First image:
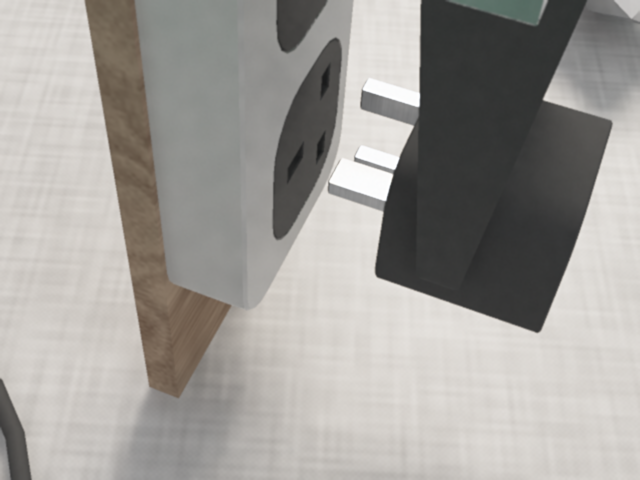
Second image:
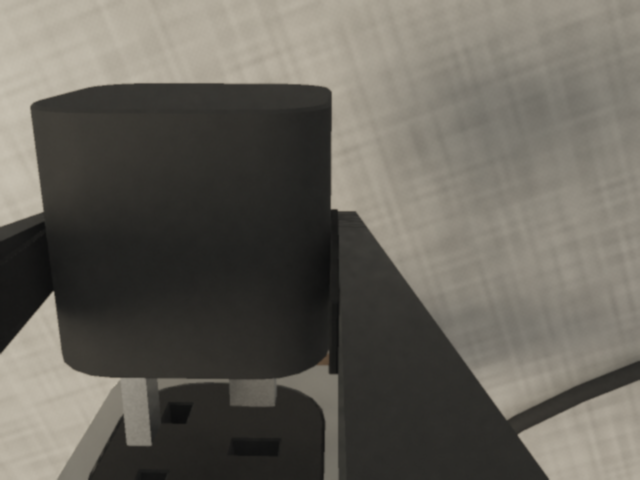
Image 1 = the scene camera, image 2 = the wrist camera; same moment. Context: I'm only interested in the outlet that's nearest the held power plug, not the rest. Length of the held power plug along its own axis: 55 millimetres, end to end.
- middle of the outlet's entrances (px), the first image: [307, 141]
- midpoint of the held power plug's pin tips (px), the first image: [345, 153]
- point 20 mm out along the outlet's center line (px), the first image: [387, 167]
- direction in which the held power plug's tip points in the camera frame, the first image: [-0.93, -0.32, 0.20]
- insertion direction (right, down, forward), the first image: [-0.93, -0.32, 0.20]
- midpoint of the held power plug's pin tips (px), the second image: [212, 401]
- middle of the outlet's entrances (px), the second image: [214, 446]
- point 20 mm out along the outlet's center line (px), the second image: [210, 349]
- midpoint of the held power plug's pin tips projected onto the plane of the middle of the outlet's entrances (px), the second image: [215, 445]
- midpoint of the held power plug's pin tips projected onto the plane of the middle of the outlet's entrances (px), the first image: [307, 141]
